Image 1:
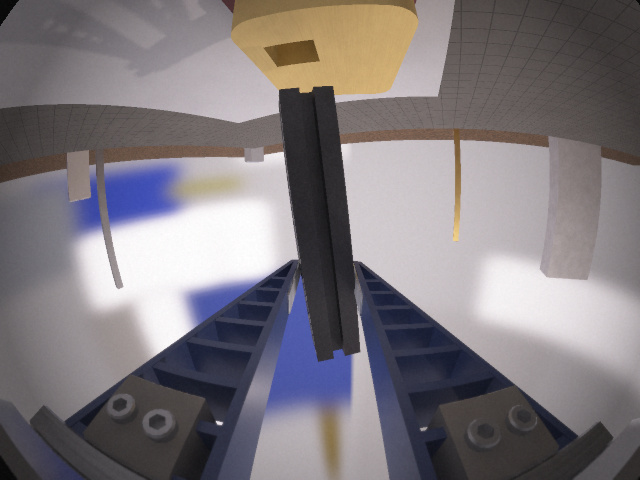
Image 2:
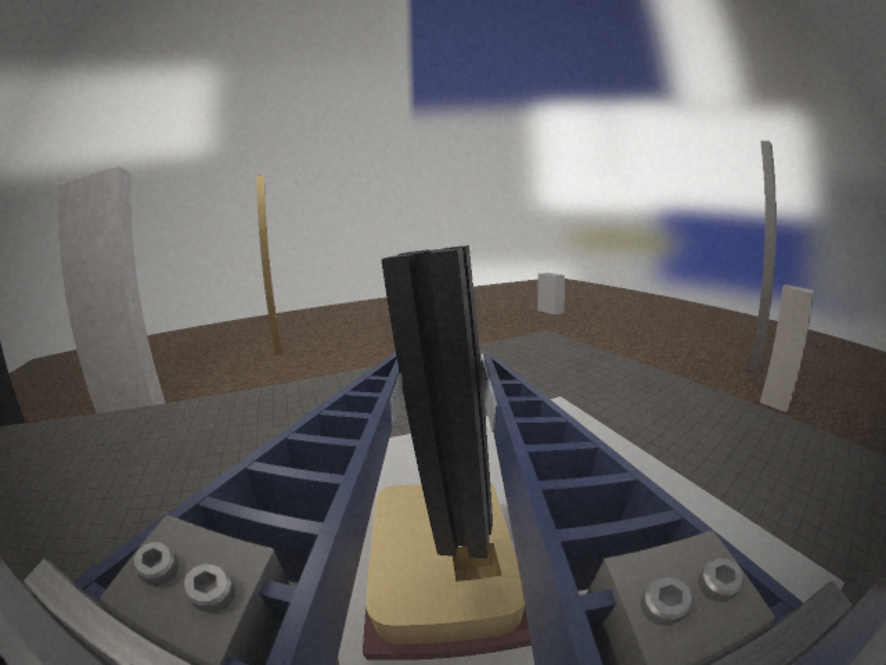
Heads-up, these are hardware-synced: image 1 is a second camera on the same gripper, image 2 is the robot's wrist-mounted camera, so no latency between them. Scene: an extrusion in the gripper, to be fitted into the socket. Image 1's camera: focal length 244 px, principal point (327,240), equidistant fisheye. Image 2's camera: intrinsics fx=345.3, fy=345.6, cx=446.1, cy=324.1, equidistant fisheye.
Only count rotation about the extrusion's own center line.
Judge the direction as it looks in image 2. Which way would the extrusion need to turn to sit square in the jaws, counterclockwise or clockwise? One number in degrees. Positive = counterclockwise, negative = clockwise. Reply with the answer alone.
11.4
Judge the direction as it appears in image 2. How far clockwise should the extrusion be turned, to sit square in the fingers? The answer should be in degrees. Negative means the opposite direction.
-11.4
